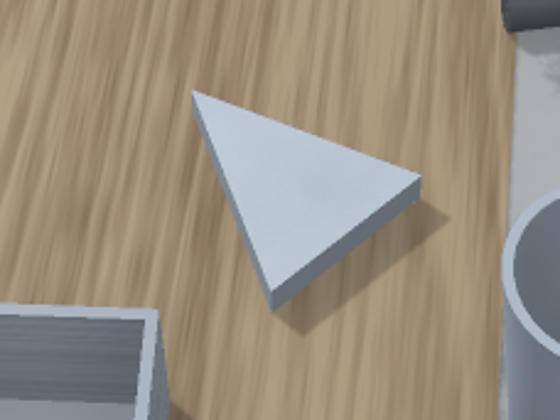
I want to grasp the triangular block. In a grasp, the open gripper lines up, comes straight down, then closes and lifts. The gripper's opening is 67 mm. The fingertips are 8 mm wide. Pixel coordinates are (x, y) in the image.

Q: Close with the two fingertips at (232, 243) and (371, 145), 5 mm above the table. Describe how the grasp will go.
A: It's held firmly, and lifts cleanly.
